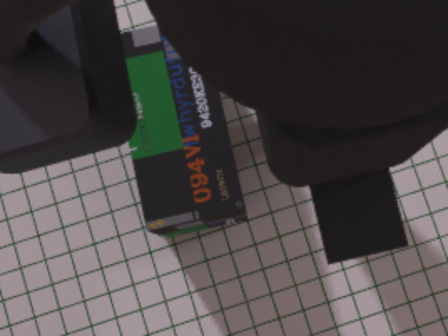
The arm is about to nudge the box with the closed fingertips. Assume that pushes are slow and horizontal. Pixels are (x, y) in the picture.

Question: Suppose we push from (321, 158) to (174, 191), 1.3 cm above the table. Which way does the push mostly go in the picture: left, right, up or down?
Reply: left

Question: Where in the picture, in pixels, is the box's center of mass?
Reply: (182, 134)

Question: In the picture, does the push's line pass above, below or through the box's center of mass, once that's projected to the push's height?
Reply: Below it

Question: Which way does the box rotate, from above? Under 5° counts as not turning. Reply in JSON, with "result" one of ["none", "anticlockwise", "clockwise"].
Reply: {"result": "clockwise"}
